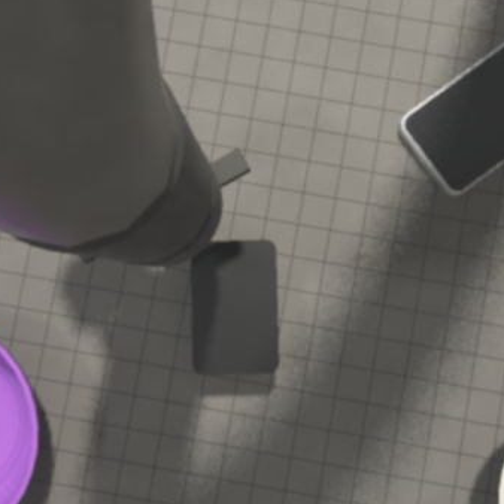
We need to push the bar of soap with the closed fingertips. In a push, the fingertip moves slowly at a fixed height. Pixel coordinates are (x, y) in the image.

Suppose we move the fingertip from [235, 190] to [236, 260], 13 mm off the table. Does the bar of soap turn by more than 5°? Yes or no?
No
